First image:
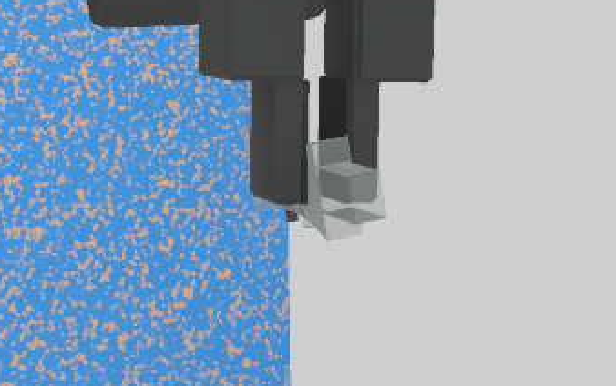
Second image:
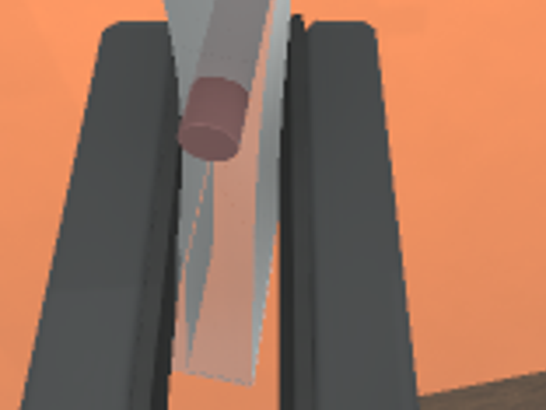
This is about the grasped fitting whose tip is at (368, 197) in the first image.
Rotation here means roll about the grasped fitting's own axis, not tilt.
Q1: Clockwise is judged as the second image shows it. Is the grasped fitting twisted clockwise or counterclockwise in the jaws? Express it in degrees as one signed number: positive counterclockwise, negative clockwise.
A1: -10.5

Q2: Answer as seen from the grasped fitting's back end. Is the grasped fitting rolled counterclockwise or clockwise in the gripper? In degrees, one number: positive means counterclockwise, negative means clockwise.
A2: -10.5

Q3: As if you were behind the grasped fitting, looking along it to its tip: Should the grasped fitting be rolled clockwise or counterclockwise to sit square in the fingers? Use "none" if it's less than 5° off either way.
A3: Counterclockwise

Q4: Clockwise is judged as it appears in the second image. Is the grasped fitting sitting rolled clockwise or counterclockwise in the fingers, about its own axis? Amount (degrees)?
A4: 10.5° clockwise
